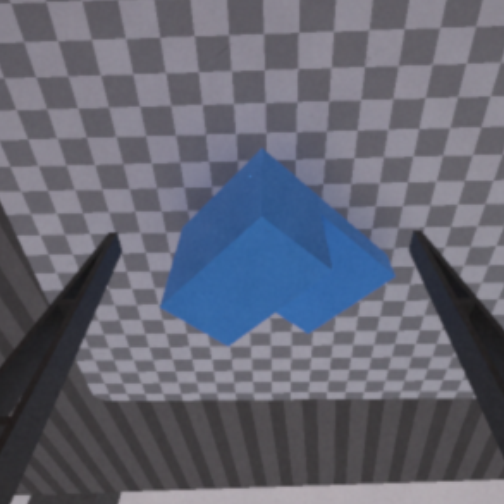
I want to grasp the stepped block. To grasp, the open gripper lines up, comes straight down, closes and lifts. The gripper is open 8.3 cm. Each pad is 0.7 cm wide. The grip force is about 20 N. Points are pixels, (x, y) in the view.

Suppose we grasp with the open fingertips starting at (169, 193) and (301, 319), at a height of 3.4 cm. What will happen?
It's held firmly, and lifts cleanly.
